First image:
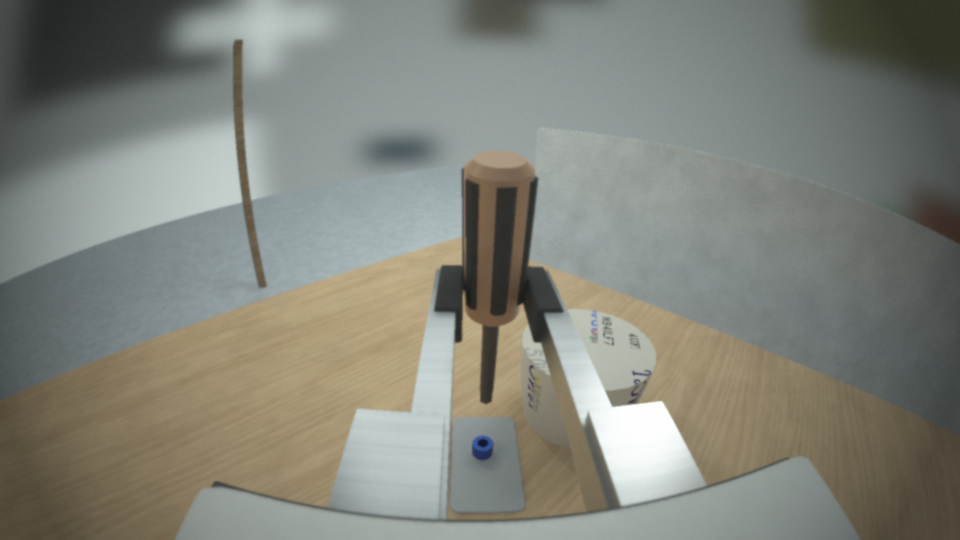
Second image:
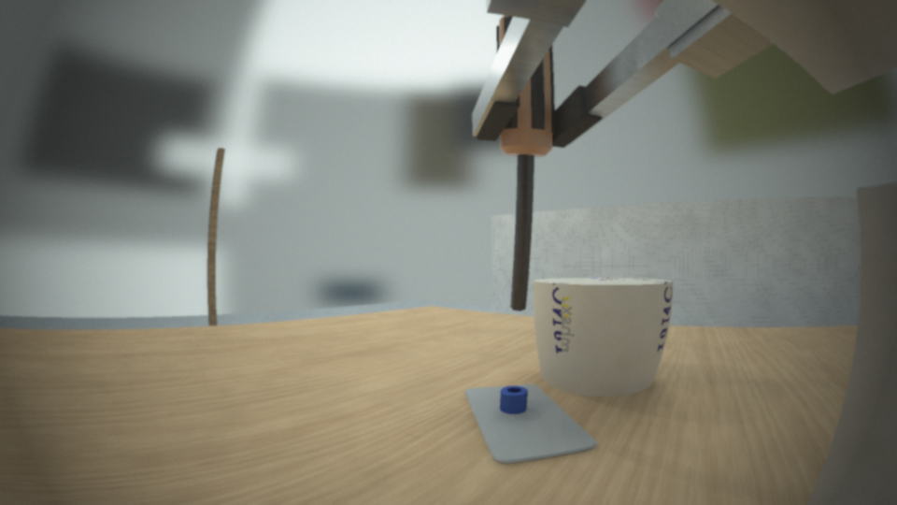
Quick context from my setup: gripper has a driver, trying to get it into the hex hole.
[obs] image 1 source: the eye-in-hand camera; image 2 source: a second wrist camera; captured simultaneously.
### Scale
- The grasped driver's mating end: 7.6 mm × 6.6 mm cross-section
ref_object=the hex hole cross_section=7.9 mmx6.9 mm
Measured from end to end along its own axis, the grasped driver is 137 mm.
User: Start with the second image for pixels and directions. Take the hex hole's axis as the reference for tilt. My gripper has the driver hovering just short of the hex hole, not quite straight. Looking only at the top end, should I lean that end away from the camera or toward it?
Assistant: Away from the camera.
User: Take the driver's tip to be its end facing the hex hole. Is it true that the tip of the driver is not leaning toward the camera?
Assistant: Yes
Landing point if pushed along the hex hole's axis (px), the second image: (514, 390)
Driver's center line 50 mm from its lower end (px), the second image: (524, 200)
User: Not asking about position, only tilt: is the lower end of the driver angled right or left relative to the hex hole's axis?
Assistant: Left
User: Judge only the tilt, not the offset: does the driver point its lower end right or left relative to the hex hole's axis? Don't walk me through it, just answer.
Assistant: Left
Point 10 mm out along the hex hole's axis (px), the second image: (515, 371)
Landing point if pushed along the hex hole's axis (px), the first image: (483, 443)
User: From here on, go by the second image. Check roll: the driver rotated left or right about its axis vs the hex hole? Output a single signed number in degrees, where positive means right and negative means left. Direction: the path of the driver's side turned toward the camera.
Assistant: 0.0
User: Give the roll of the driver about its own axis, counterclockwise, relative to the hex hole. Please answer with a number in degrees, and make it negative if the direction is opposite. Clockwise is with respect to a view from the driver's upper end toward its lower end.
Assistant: 0.0
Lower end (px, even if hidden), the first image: (485, 399)
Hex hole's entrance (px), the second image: (514, 390)
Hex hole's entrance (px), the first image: (482, 443)
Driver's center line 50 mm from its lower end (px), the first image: (489, 342)
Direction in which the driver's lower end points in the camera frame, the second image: [-0.01, 0.98, 0.20]
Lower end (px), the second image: (518, 308)
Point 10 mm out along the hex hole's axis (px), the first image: (483, 433)
